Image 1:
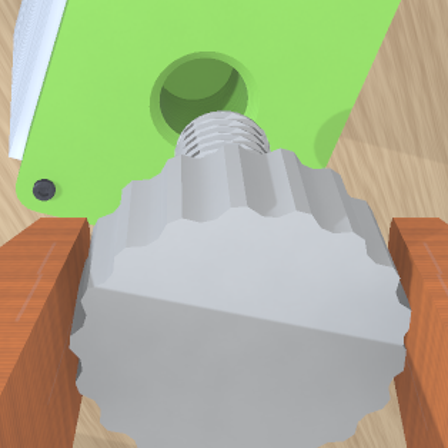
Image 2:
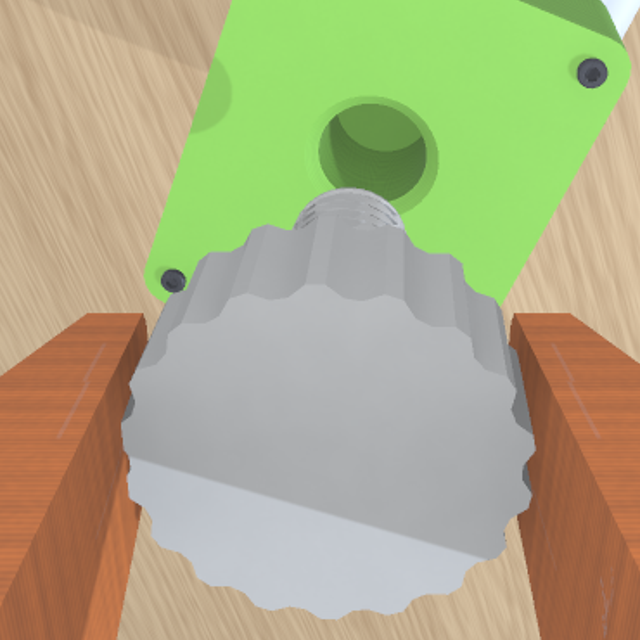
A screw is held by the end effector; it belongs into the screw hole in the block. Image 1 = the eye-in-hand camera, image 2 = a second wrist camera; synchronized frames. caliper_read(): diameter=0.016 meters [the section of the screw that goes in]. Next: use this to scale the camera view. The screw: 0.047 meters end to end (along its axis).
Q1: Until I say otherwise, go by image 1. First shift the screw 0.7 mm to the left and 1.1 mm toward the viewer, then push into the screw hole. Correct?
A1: No. That move goes the wrong way. Tilt the screw's rear end 4° to the right, pivoting on its tip. Shift the screw 0.7 mm to the left and 1.1 mm away from the viewer. Then push it straight in.
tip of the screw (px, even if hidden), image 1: [221, 151]
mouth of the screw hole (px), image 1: [205, 104]
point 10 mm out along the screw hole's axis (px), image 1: [210, 125]
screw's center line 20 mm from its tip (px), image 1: [229, 218]
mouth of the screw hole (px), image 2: [370, 159]
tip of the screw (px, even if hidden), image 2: [350, 237]
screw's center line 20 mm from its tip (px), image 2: [341, 313]
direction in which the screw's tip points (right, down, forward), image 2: [0.07, -0.42, 0.90]
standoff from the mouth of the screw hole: 23.5 mm
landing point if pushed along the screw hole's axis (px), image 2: [368, 166]
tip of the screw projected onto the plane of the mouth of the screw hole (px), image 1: [207, 97]

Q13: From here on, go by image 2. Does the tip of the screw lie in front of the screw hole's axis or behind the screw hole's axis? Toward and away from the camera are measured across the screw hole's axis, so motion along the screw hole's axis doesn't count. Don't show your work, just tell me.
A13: behind

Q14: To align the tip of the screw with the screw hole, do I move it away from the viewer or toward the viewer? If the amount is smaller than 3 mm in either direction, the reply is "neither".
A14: neither

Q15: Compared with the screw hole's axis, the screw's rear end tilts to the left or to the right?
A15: right

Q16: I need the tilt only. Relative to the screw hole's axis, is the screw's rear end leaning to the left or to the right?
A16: right

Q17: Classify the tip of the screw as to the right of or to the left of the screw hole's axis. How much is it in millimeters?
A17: left, 0.1 mm
